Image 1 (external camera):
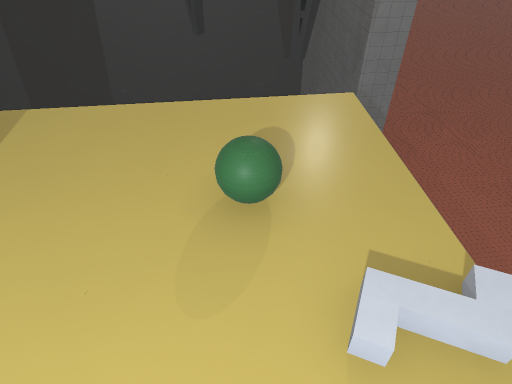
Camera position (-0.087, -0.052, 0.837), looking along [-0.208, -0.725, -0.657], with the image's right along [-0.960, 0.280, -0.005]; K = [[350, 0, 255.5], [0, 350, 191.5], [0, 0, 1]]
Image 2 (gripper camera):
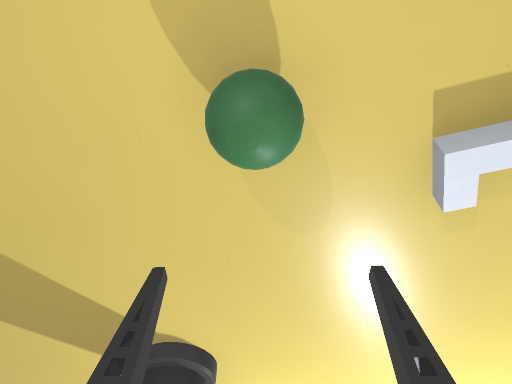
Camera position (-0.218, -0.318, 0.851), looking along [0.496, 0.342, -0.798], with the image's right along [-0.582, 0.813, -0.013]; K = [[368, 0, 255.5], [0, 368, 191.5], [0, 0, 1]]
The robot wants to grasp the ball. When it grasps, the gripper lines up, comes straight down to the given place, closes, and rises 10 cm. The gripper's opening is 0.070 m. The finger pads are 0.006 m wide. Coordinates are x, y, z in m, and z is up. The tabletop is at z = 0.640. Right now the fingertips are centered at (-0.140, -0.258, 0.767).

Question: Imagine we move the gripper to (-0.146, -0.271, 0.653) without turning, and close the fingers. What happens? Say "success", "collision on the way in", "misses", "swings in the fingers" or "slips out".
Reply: success

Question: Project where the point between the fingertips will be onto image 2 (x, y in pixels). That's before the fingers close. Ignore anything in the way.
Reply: (252, 103)

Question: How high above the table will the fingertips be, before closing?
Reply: 0.013 m
